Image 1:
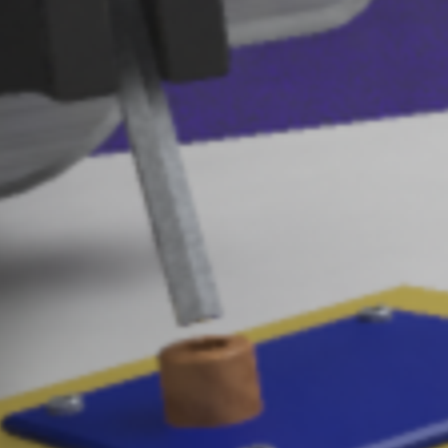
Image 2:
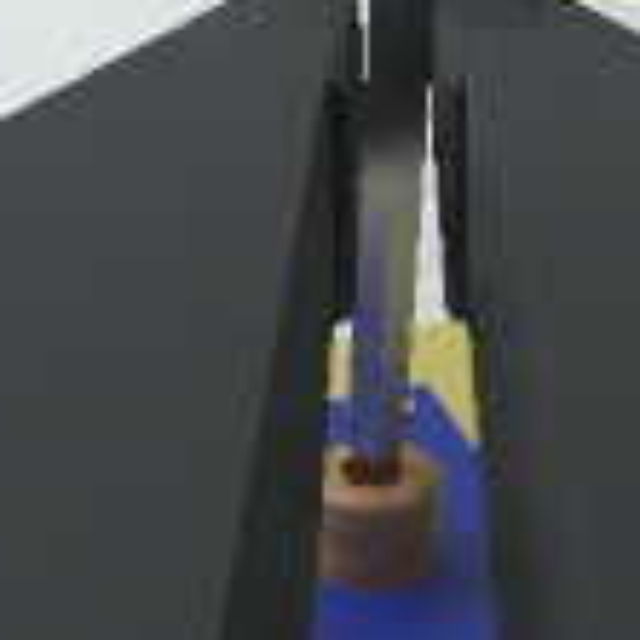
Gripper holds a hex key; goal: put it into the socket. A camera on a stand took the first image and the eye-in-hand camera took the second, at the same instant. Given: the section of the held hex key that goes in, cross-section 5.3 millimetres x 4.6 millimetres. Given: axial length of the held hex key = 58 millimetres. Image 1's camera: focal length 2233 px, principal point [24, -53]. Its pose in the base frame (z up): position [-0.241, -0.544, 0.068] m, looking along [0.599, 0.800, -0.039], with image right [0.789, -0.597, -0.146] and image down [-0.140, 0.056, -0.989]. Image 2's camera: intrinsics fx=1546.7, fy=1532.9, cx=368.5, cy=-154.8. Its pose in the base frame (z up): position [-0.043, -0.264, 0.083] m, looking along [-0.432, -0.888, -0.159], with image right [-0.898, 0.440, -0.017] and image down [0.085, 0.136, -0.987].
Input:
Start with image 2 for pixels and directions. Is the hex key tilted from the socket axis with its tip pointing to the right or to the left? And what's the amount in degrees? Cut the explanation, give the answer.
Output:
4 deg left
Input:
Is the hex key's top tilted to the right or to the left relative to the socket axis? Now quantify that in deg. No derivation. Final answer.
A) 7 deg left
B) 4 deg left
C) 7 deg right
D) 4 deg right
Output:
D
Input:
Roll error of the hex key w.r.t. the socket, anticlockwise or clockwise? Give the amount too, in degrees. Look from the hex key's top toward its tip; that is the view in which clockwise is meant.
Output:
Can't tell exactly from this view: probably between 30 deg clockwise and 6 deg anticlockwise. I'd look again from closer, or from another side.
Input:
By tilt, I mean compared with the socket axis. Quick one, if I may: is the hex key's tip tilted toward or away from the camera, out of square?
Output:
Away
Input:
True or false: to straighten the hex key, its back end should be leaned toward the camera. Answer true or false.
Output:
false
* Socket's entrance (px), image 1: [204, 345]
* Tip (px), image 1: [201, 322]
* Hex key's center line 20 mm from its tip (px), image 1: [151, 136]
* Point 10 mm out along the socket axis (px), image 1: [190, 251]
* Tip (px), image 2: [374, 440]
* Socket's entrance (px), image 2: [375, 469]
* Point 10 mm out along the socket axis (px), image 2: [373, 351]
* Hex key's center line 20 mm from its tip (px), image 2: [387, 234]
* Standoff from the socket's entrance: 0.002 m
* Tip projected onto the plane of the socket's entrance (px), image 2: [375, 469]
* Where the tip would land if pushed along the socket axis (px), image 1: [204, 345]
